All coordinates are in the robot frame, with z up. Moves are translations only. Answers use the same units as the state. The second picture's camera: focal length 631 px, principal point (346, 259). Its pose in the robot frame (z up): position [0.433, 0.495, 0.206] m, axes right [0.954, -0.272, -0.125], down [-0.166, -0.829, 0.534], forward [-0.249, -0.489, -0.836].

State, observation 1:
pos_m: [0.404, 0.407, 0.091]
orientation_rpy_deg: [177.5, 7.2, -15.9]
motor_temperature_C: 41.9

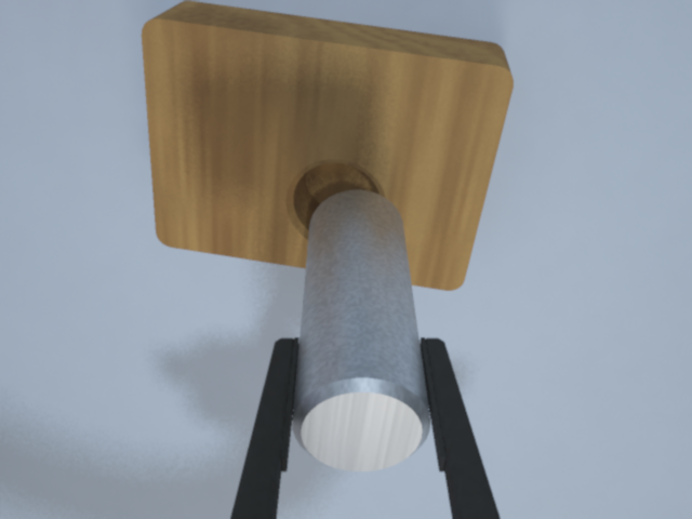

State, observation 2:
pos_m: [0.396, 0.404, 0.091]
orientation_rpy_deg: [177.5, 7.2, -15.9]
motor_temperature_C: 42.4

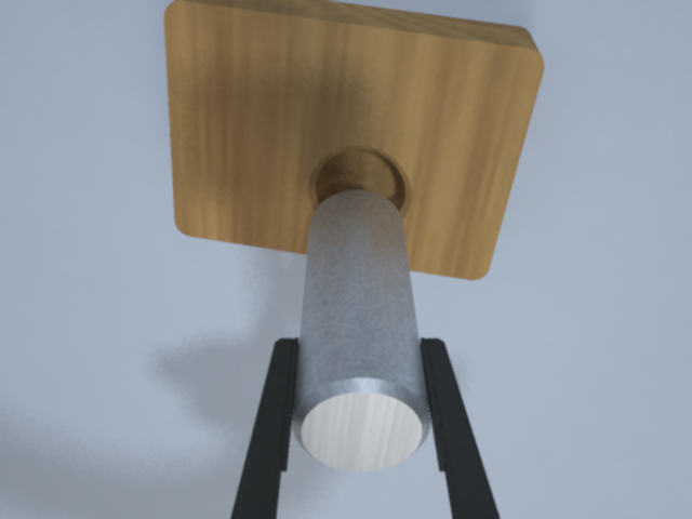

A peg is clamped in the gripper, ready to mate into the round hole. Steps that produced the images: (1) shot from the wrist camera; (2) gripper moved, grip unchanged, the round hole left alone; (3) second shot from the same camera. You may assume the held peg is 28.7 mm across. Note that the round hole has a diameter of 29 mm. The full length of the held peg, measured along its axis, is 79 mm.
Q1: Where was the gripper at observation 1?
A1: [0.404, 0.407, 0.091]
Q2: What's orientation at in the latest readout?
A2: [177.5, 7.2, -15.9]
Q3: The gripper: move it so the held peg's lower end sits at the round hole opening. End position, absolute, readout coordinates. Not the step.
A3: [0.397, 0.409, 0.079]
